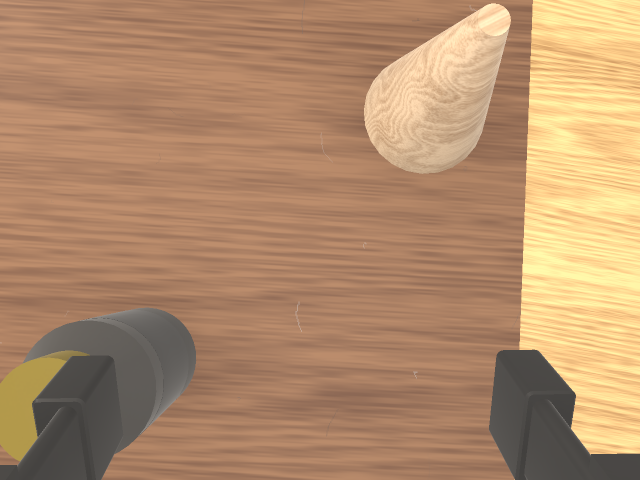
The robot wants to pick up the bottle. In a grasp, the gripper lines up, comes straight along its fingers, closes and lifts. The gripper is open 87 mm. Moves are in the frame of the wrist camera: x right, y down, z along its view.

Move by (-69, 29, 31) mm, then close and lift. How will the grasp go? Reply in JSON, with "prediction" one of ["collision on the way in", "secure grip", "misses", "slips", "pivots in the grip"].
{"prediction": "slips"}

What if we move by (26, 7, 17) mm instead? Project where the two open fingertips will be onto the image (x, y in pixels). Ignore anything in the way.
(240, 404) and (567, 399)

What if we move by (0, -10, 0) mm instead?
(119, 353) and (491, 348)
